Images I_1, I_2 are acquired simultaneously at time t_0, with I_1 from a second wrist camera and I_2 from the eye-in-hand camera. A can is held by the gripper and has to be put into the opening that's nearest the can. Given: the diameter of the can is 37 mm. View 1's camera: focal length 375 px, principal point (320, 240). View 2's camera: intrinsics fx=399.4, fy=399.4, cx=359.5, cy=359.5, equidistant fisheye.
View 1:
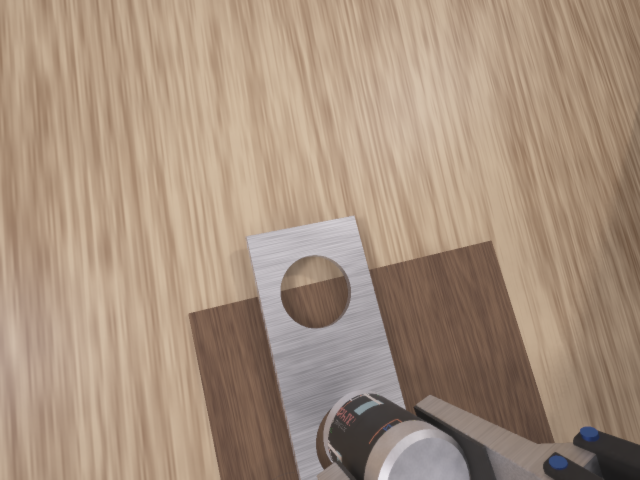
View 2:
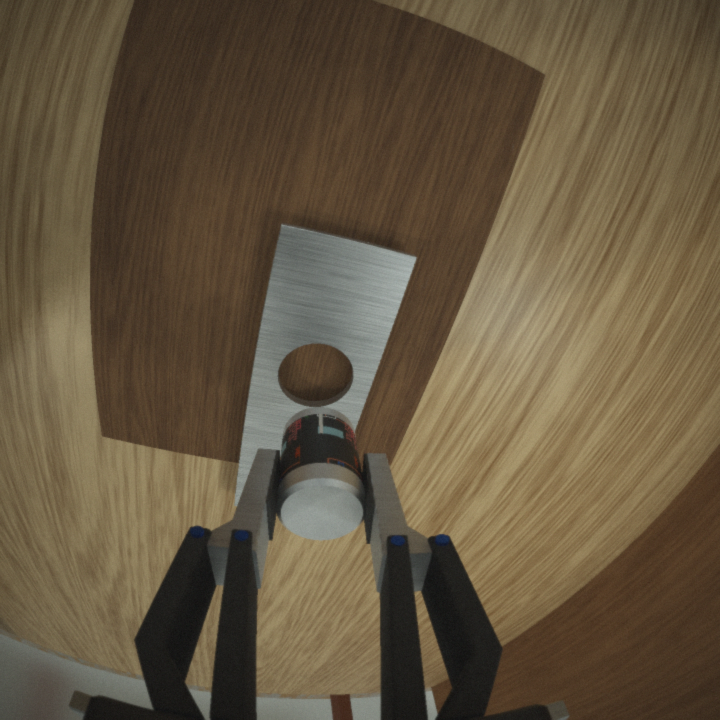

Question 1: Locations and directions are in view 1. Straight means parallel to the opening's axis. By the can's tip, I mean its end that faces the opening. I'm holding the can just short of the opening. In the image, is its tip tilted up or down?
Up
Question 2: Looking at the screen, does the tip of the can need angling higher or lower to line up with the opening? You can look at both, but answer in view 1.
Lower
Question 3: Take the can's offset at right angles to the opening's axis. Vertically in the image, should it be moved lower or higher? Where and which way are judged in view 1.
Lower
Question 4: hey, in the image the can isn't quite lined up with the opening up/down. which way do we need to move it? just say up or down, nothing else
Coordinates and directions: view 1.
down
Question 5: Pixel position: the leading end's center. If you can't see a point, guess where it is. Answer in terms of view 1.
(359, 429)
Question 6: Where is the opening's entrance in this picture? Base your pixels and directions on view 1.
(353, 440)
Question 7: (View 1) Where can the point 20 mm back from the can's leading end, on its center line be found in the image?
(379, 447)
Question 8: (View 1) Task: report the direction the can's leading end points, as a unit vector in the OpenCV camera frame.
[-0.32, 0.11, 0.94]
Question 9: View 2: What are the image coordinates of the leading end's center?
(318, 435)
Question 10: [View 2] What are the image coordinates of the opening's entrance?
(315, 376)
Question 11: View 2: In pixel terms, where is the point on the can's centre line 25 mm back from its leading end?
(320, 466)
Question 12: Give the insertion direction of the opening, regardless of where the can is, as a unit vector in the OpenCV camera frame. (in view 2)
[-0.13, -0.52, 0.85]
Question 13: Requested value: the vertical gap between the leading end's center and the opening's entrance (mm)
30.3
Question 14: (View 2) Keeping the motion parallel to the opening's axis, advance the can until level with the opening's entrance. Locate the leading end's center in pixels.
(316, 400)
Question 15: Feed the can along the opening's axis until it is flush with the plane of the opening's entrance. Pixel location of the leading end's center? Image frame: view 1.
(339, 413)
